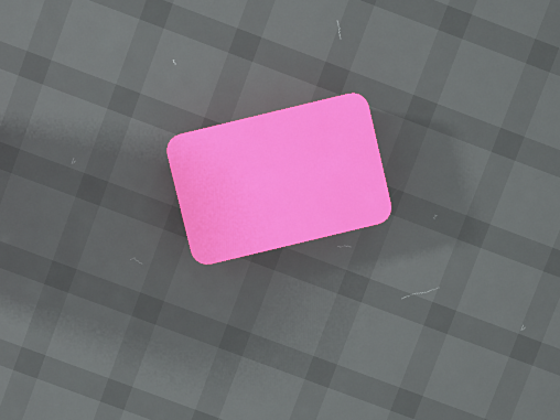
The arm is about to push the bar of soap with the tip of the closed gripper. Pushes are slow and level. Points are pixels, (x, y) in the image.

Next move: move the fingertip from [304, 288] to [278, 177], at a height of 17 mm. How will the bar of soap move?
It slides along with almost no turn.

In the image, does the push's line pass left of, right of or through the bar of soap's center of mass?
Through it

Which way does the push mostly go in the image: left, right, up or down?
up
